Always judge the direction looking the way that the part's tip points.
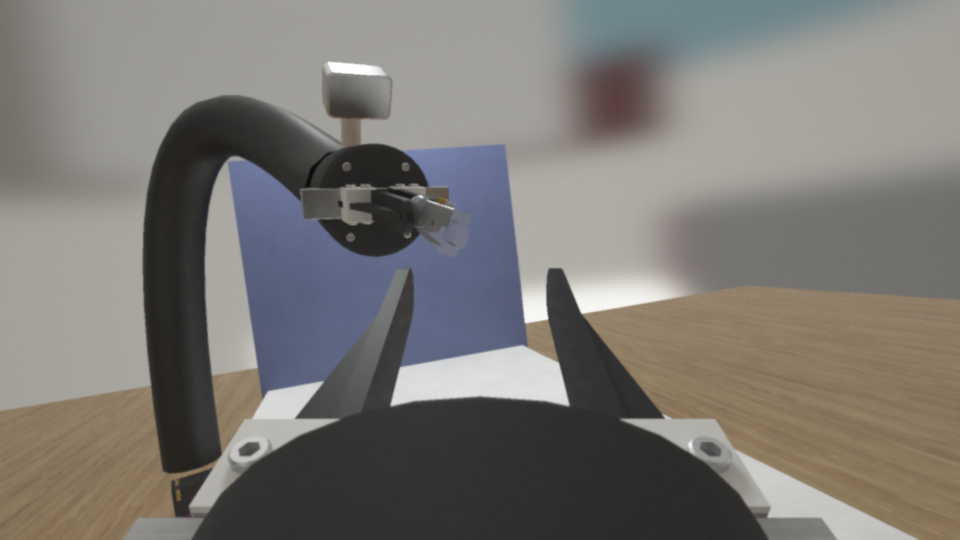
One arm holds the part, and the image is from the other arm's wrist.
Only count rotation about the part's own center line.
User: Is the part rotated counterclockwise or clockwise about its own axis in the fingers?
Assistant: Counterclockwise
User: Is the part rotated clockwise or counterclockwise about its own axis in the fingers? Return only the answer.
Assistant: Counterclockwise
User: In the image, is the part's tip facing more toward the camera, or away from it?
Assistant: Toward
